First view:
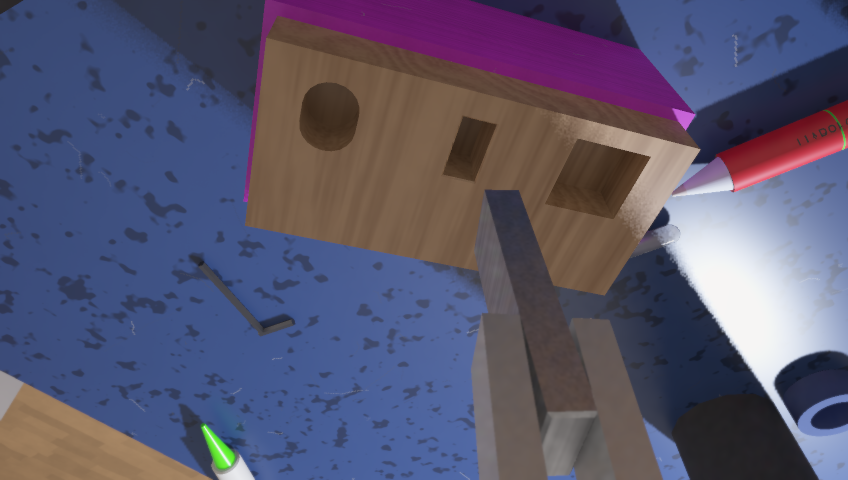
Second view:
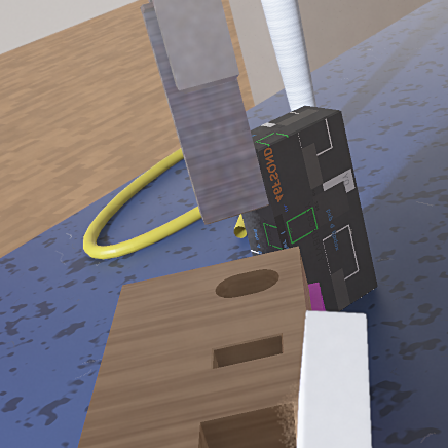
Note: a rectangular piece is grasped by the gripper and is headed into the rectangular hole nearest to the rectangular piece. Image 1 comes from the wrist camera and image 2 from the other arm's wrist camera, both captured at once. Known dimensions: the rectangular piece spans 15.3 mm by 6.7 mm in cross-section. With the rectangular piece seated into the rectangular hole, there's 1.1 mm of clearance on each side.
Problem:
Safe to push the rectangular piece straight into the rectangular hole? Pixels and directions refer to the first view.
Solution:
Not yet. Swing the rectangular piece's tail end 3 degrees to the left, pivoting on its tip. Turn it 11 degrees clockwise, as seen from its tail end. Move the rectangular piece 3 mm to the left and 5 mm away from the viewer. Then guide it straight in.
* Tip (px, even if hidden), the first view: x=495, y=219
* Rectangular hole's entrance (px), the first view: x=469, y=151
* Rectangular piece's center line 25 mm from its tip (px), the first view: x=521, y=311
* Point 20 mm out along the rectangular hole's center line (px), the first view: x=476, y=195
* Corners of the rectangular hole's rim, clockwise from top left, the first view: x=463, y=117, x=497, y=125, x=474, y=182, x=442, y=175
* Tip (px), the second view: x=234, y=210
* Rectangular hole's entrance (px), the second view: x=247, y=350
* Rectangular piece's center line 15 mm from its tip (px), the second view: x=218, y=152
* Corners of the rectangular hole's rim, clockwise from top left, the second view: x=213, y=348, x=280, y=334, x=282, y=352, x=211, y=368
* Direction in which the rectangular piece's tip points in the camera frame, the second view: [0.19, 0.88, 0.44]
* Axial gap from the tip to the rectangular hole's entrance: 37 mm
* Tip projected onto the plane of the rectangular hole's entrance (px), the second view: x=271, y=345
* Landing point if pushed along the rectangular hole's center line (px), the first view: x=476, y=130
